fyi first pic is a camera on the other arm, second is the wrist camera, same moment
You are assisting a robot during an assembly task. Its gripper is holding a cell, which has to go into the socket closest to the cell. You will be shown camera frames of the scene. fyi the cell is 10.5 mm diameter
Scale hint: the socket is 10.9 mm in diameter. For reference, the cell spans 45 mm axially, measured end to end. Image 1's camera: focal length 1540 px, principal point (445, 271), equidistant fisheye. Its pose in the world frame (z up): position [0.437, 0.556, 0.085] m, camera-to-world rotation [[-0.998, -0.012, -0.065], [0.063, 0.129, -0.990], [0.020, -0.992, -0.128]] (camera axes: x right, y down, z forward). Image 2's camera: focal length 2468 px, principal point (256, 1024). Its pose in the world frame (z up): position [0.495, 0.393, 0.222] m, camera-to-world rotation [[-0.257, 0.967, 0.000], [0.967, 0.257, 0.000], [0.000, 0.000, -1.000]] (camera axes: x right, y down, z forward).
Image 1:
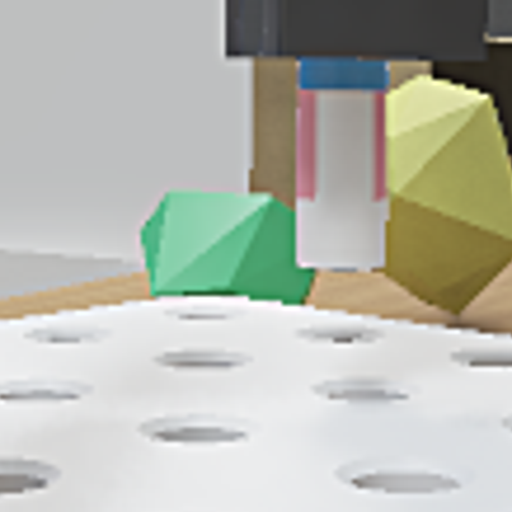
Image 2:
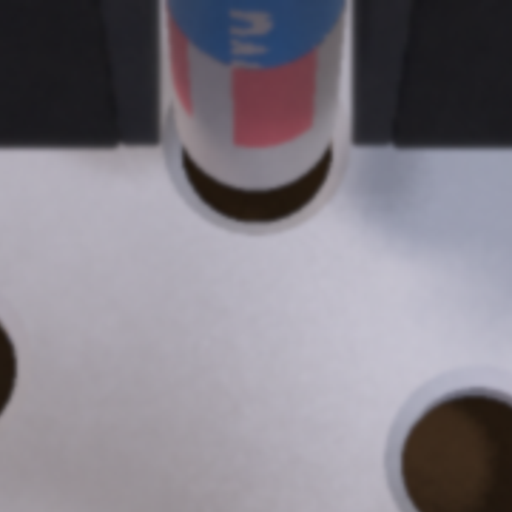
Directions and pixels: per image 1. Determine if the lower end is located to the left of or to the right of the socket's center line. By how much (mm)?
Left, 3.2 mm
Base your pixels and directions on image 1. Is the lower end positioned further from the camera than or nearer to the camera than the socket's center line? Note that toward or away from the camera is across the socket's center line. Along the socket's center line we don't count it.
Nearer
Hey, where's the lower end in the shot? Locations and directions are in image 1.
(340, 266)
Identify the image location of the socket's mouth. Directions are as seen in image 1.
(366, 389)
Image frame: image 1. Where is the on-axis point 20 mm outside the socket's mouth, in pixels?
(368, 220)
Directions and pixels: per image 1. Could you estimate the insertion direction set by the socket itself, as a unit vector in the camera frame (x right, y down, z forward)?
[-0.02, 0.99, 0.13]
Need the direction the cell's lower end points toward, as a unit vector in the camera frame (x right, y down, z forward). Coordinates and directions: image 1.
[-0.02, 0.99, 0.13]
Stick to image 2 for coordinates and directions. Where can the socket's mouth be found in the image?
(256, 141)
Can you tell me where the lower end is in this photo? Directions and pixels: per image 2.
(256, 110)
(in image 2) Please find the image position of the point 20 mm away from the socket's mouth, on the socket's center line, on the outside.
(257, 26)
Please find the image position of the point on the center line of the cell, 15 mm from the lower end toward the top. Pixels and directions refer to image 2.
(256, 15)
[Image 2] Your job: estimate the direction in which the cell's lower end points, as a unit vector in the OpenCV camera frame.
[0.00, 0.00, 1.00]
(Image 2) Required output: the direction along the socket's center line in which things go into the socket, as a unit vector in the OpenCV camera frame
[0.00, 0.00, 1.00]
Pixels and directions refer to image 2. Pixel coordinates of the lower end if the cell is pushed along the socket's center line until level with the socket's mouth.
(256, 187)
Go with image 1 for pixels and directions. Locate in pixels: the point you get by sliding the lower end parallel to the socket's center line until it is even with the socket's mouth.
(339, 390)
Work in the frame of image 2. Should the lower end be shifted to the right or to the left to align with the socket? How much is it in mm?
Right, 0.1 mm
